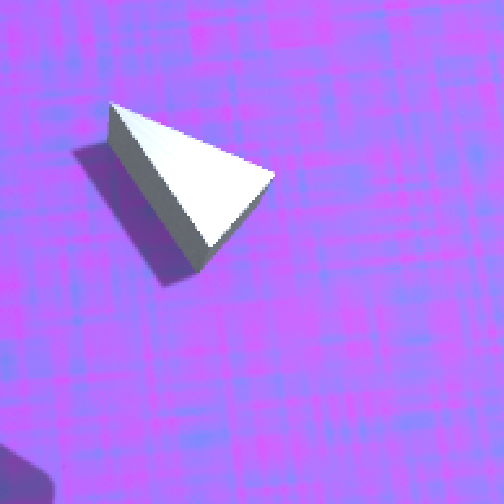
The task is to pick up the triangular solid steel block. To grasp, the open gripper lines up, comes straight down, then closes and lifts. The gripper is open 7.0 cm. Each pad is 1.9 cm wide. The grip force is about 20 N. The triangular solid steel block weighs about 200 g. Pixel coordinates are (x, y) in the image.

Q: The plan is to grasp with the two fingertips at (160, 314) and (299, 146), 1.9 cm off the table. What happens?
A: It's held firmly, and lifts cleanly.
